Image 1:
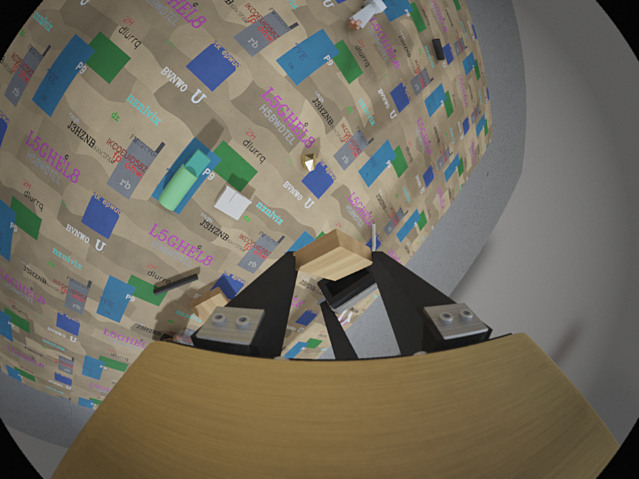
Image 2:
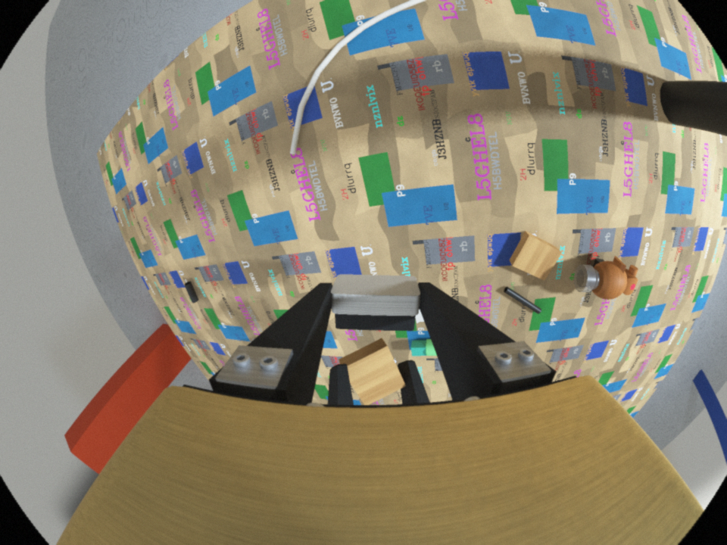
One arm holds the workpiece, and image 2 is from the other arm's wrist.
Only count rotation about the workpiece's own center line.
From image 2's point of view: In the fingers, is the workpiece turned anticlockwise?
No
